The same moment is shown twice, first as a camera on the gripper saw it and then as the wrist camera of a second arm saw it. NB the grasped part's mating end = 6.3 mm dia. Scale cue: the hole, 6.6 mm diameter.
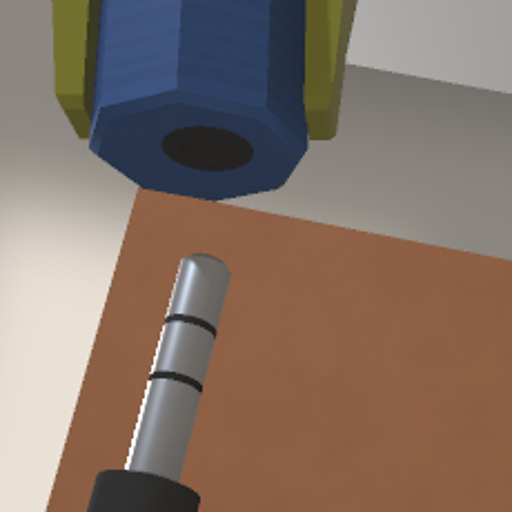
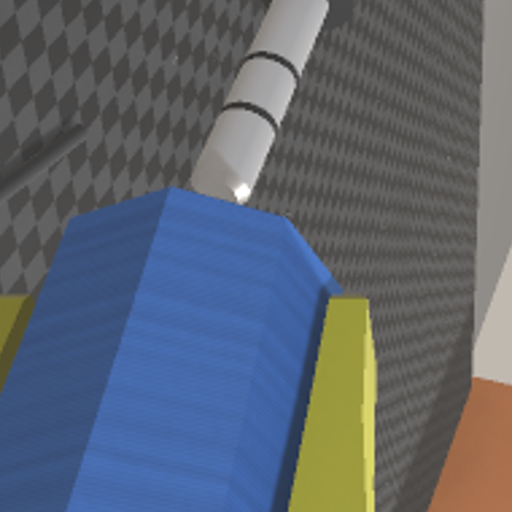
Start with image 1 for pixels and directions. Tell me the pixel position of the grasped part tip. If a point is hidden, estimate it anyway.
(207, 262)

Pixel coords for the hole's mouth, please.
(207, 149)

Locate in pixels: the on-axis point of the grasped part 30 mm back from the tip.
(149, 487)

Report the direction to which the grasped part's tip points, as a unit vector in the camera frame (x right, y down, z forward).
[0.16, -0.93, 0.34]

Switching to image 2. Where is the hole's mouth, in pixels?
(179, 267)

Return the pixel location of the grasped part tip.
(216, 194)

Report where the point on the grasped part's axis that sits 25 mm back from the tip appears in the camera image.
(291, 24)

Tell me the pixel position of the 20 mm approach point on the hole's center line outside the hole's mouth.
(222, 120)

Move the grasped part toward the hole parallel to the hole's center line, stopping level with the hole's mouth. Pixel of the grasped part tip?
(188, 296)

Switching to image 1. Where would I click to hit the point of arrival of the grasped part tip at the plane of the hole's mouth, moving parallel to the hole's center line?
(212, 165)

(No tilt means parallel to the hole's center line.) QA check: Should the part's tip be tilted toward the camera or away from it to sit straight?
The tip should be tilted 4.2° toward the camera.

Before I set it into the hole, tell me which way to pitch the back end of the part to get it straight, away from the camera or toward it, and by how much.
Away from the camera by 4.2°

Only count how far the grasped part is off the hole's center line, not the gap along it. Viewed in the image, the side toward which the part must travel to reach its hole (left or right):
Left

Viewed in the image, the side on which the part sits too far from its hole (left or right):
Right

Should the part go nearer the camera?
Yes

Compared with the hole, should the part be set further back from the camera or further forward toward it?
Further forward

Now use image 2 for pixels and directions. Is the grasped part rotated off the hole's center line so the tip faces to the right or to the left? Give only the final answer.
Left

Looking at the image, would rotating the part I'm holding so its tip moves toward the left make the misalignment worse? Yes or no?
Yes
